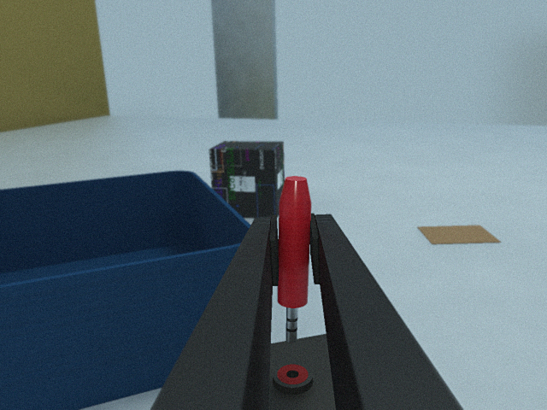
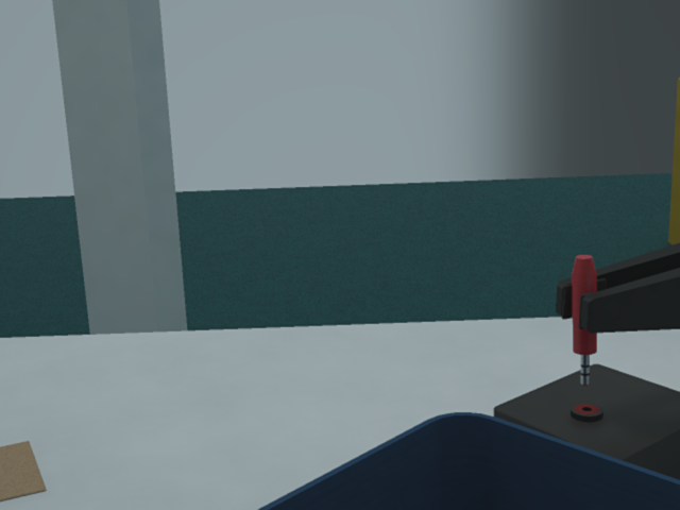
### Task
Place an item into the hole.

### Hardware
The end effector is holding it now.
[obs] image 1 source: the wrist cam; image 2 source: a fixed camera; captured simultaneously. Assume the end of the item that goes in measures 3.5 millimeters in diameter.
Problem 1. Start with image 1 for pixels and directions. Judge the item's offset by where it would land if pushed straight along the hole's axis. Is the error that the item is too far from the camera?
Yes
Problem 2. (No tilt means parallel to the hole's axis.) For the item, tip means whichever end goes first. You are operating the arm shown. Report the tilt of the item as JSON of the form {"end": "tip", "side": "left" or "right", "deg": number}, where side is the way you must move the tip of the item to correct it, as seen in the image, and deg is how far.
{"end": "tip", "side": "right", "deg": 2.5}
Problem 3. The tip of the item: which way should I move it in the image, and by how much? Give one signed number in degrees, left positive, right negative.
-2.5°
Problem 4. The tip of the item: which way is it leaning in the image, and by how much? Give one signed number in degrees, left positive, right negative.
2.5°
